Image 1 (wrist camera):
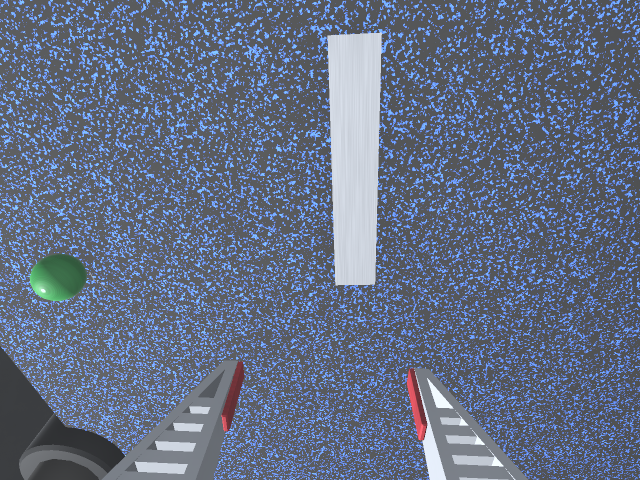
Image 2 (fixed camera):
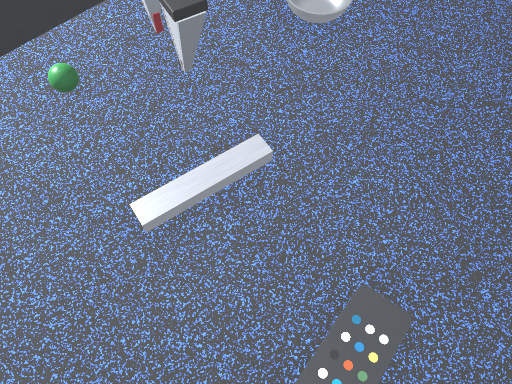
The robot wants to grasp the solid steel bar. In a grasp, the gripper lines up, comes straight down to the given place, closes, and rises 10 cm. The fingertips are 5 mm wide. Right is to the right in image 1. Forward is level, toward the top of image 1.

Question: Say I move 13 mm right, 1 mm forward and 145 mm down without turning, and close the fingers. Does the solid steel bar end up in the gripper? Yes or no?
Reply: Yes

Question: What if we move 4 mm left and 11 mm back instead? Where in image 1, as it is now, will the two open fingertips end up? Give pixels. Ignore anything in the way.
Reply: (231, 402) and (386, 408)

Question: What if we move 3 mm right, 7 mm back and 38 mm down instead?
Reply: (280, 294) and (395, 299)
